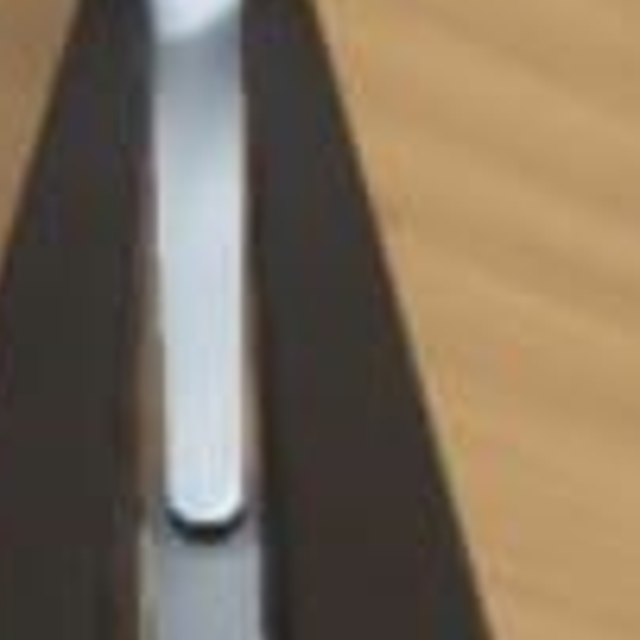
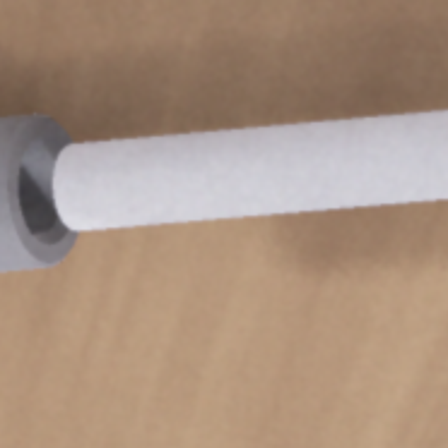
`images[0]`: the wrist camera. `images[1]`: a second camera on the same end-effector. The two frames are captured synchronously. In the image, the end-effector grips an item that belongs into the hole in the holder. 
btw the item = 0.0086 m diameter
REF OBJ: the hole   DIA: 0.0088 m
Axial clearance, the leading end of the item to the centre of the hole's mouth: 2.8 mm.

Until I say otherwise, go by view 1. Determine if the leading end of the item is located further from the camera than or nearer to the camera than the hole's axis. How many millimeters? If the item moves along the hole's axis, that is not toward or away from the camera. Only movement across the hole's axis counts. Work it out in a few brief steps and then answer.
View 1: leading end at (205, 491), hole at (205, 507)
View 2: leading end at (76, 187), hole at (48, 190)
Let g be the gap along the axis, d the offset away from view 1's camera, and s the offset to the right in view 1
s ≈ 0.0 mm
In view 1 it looks 1.8 mm out along the axis: 0.61 g + 0.79 d = 1.8
In view 2 it looks 2.5 mm out along the axis: 0.88 g + 0.38 d + 0.28 s = 2.5
Solving: g = 2.8 mm, d = 0.1 mm
So: further, 0.1 mm
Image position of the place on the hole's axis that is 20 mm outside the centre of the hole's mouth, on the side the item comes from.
(203, 392)
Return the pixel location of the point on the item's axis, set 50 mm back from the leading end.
(199, 170)
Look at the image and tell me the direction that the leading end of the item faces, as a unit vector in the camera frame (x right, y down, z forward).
[0.01, 0.84, 0.54]
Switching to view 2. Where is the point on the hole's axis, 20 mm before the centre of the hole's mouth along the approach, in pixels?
(246, 172)
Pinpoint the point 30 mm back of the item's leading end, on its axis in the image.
(375, 160)
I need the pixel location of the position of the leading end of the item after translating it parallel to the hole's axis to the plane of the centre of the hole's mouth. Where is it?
(48, 189)
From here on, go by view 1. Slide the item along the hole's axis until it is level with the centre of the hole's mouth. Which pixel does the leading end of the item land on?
(206, 506)
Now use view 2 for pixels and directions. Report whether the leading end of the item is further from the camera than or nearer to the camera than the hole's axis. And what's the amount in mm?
further, 0.1 mm
